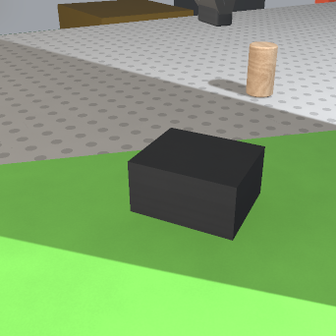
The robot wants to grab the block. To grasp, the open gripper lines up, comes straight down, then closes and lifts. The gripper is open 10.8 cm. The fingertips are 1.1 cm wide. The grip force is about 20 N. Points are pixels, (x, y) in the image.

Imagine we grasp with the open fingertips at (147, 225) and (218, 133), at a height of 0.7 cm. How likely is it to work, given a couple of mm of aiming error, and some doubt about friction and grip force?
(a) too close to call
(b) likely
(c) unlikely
b
